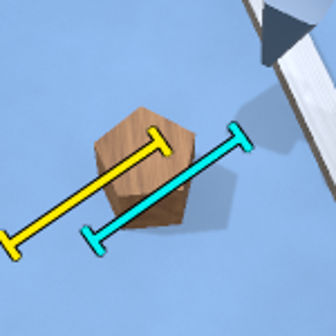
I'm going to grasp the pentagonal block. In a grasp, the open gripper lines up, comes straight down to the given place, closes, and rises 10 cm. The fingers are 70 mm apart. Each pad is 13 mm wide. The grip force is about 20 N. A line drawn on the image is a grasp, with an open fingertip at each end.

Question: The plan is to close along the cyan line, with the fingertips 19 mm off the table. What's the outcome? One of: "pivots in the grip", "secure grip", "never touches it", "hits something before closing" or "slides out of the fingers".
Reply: secure grip
